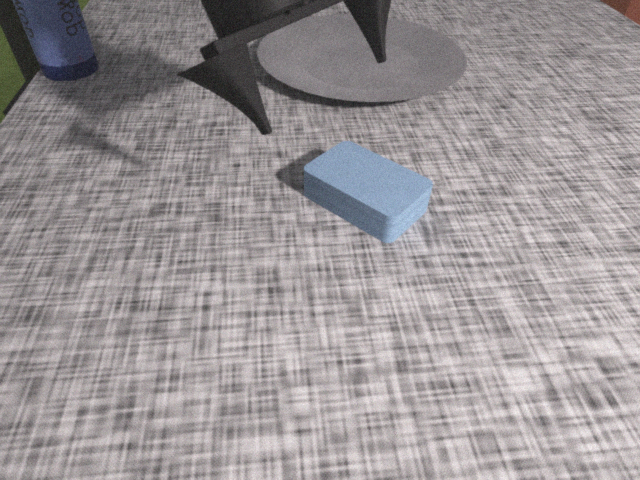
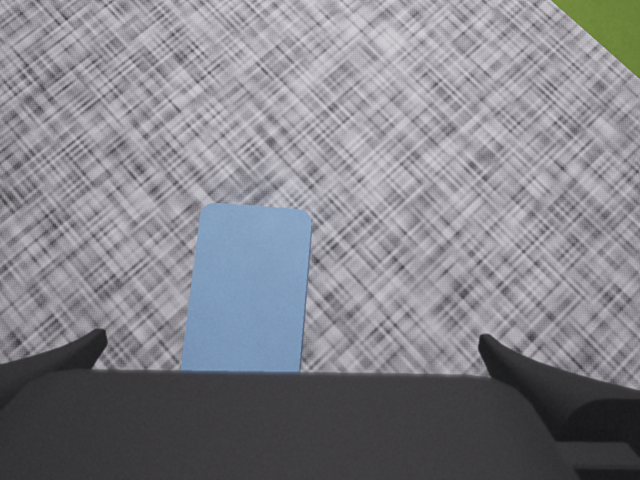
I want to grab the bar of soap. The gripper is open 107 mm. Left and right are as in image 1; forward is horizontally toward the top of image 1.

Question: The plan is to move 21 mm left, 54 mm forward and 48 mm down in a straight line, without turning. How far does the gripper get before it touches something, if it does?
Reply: All the way
